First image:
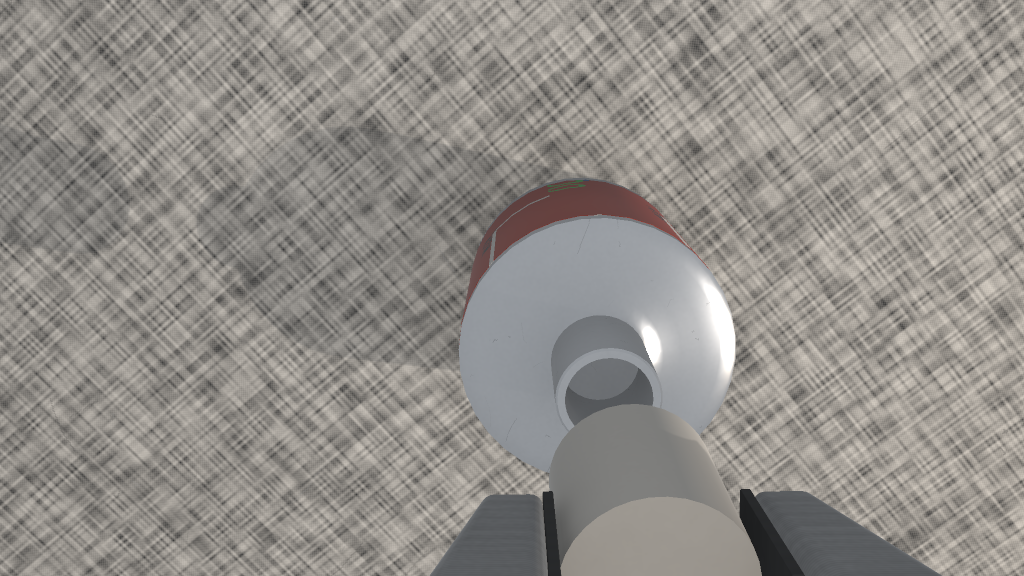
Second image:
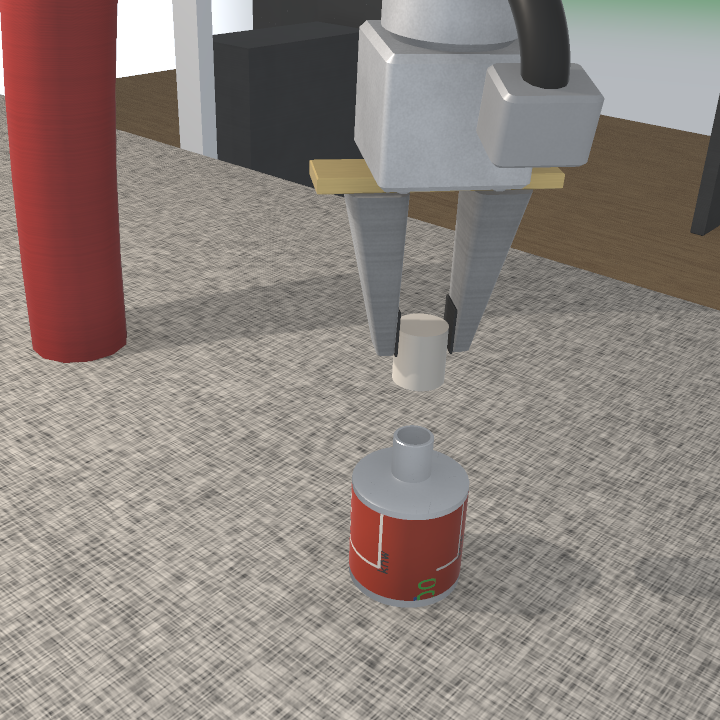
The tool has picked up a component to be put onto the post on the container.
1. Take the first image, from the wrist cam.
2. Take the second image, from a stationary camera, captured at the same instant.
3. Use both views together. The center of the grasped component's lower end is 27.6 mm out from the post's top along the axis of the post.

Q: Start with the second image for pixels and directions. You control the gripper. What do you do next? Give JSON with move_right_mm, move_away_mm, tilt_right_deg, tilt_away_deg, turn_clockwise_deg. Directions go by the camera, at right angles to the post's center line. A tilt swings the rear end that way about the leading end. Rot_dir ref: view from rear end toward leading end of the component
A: {"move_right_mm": 0.0, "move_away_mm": 0.1, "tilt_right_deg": 0, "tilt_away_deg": 0, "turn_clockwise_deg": 0}
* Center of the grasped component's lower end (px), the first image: [630, 479]
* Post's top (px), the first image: [609, 399]
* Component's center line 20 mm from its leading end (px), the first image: [653, 565]
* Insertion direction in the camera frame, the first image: [0.00, -0.26, 0.97]
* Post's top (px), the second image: [413, 435]
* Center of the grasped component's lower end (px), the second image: [418, 378]
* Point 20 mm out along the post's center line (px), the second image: [416, 394]
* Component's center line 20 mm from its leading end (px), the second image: [421, 335]
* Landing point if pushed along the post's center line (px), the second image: [413, 435]
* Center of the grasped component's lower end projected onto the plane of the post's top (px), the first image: [609, 399]
